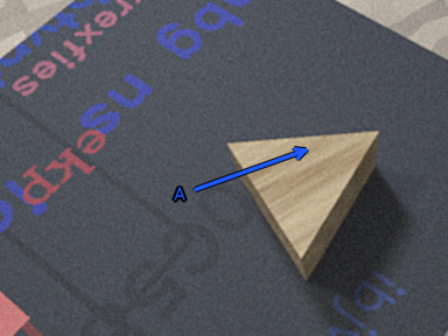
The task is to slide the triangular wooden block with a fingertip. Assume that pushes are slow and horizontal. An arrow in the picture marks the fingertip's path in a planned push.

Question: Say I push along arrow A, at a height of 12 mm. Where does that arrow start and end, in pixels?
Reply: From (195, 189) to (305, 150)

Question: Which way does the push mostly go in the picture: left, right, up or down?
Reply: right

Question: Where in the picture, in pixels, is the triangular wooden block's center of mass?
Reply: (305, 191)

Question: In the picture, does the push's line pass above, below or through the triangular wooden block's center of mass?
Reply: Above it

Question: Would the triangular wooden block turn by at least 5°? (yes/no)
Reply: yes
